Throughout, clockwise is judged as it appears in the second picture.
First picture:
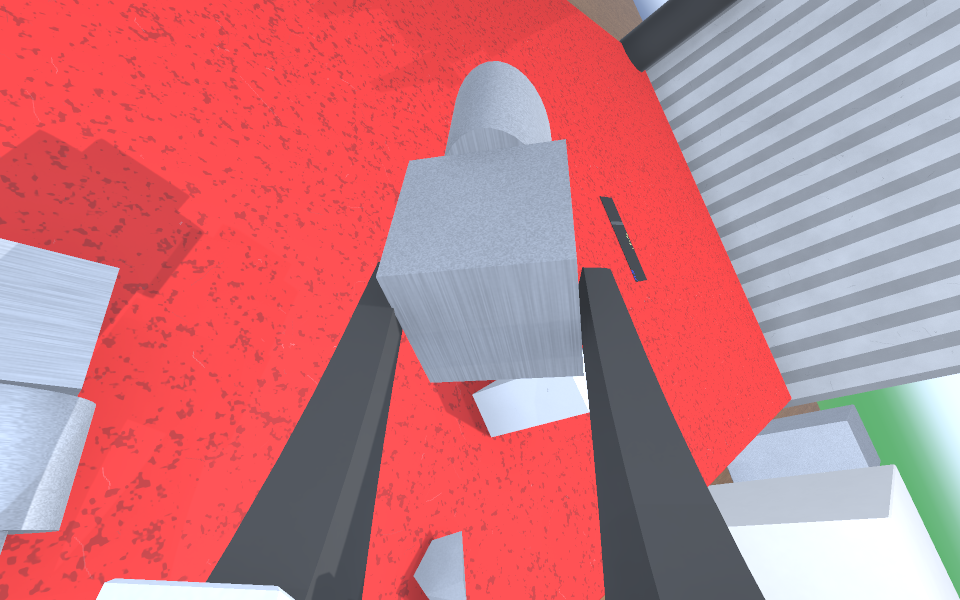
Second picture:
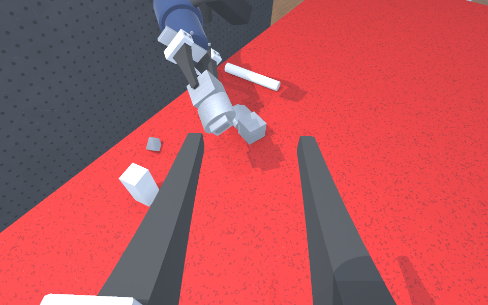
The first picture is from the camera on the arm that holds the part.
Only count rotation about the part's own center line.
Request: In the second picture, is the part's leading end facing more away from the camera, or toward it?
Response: Toward
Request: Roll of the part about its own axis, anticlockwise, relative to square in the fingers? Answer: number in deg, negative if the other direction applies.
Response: -11.1
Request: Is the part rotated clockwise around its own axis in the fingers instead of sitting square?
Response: Yes
